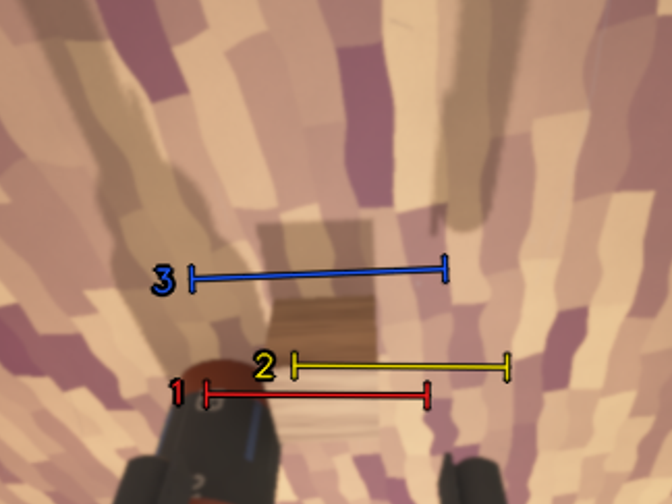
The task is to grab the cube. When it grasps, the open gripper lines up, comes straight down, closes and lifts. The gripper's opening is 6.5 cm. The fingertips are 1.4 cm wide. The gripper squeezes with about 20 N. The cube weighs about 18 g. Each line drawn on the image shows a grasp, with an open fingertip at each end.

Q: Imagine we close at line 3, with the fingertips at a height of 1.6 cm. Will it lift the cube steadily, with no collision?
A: No.
